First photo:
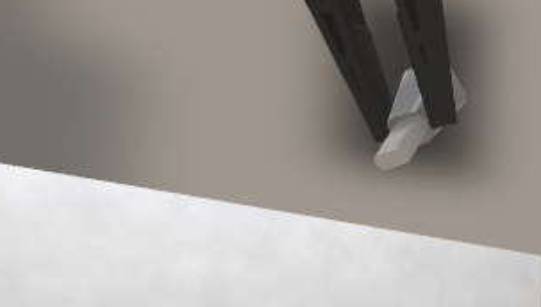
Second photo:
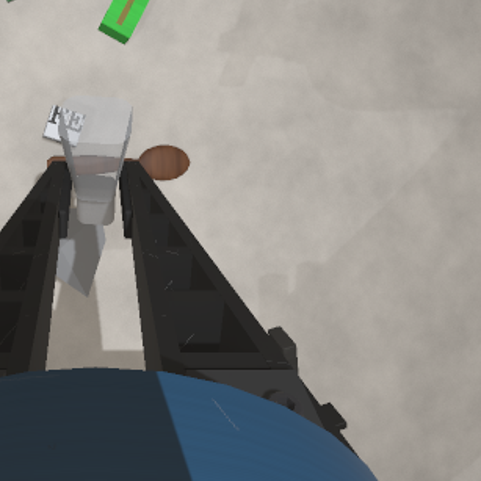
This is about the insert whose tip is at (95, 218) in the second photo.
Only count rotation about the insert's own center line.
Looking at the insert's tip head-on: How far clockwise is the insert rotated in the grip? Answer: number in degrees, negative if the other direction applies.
-5
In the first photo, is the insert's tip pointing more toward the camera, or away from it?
Toward
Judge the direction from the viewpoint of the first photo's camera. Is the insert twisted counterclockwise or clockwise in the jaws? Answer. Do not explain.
Counterclockwise
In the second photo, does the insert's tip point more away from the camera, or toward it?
Away
